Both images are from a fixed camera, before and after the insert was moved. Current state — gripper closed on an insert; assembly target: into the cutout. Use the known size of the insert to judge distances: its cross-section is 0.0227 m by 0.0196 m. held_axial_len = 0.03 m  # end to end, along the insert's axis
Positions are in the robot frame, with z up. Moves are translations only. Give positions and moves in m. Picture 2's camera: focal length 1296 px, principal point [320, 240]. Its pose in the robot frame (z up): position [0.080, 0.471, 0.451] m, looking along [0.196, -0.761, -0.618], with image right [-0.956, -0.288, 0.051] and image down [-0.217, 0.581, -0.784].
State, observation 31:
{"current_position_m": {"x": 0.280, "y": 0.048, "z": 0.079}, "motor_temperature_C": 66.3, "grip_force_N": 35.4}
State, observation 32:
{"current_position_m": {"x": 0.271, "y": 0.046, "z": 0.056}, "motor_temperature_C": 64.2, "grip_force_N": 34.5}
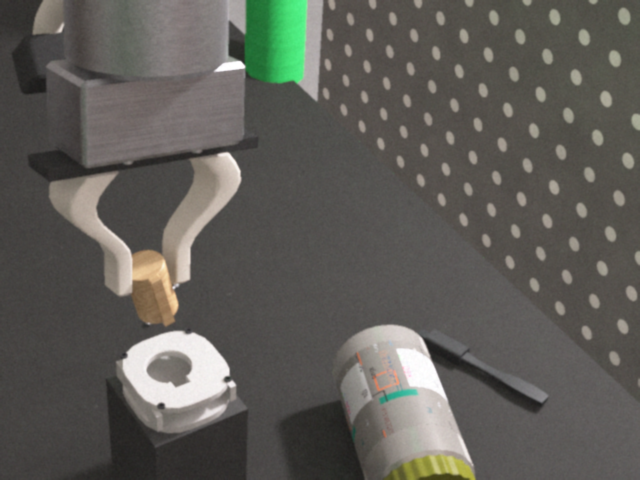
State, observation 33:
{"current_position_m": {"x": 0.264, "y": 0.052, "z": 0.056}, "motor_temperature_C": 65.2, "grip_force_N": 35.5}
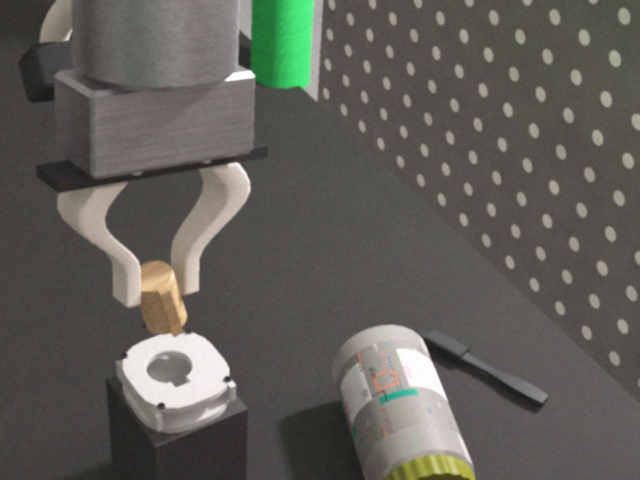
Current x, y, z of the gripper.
{"x": 0.264, "y": 0.052, "z": 0.056}
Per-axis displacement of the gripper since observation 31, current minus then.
{"x": -0.016, "y": 0.004, "z": -0.023}
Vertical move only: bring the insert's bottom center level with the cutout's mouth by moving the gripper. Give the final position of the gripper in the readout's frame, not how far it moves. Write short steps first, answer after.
Now at {"x": 0.264, "y": 0.052, "z": 0.056}
Move by {"x": 0.000, "y": 0.000, "z": -0.030}
x: 0.264 + 0.000 = 0.264
y: 0.052 + 0.000 = 0.052
z: 0.056 - 0.030 = 0.026
So: {"x": 0.264, "y": 0.052, "z": 0.026}
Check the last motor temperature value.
65.2 C
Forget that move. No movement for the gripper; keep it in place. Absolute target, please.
{"x": 0.264, "y": 0.052, "z": 0.056}
